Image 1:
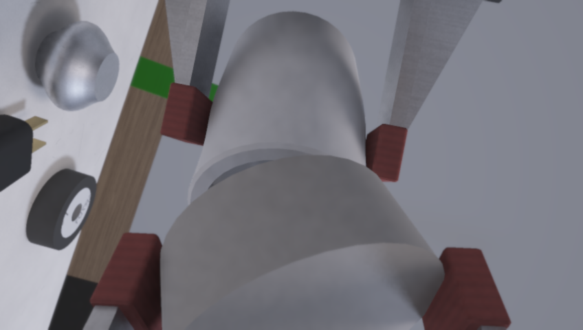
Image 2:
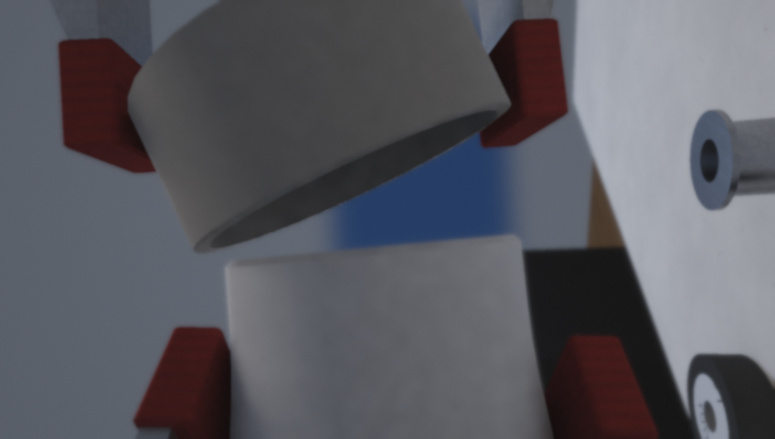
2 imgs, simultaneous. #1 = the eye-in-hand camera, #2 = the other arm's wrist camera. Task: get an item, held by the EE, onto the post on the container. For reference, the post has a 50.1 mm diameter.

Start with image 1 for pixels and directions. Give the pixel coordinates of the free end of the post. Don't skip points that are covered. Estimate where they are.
[278, 216]
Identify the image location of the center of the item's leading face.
[283, 245]
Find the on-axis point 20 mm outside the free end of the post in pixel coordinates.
[272, 284]
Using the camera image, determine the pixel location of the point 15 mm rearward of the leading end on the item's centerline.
[303, 302]
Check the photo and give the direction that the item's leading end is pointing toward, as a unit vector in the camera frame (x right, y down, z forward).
[-0.30, -0.63, 0.72]
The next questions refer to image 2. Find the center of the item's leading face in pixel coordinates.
[357, 183]
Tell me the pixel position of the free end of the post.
[373, 247]
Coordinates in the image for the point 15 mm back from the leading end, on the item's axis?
[320, 104]
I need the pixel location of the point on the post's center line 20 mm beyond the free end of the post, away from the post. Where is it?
[363, 136]
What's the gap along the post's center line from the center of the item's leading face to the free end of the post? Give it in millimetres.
11.2 mm
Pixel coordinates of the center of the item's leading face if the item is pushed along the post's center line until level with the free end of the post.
[362, 248]
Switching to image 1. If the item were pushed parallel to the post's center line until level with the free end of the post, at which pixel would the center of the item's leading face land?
[286, 210]
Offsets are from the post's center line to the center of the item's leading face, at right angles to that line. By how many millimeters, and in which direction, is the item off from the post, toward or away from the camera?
2.7 mm toward the camera
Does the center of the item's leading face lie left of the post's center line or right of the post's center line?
right
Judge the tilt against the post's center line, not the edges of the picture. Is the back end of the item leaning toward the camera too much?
Yes
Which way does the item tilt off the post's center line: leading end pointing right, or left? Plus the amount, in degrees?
20° left
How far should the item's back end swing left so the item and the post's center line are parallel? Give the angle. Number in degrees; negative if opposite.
20
